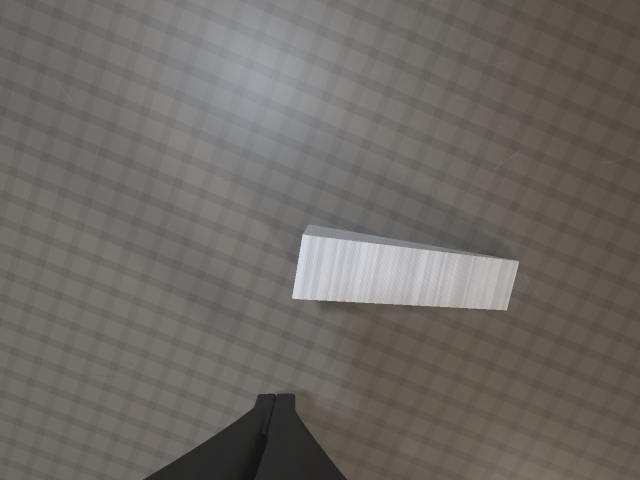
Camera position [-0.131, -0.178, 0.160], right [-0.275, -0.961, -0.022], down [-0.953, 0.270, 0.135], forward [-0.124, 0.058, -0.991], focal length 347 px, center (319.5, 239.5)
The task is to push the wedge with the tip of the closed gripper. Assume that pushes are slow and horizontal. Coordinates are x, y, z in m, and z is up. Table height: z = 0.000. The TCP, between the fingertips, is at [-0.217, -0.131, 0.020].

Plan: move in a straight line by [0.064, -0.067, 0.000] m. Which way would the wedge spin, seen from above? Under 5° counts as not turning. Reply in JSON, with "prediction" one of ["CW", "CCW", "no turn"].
{"prediction": "CW"}
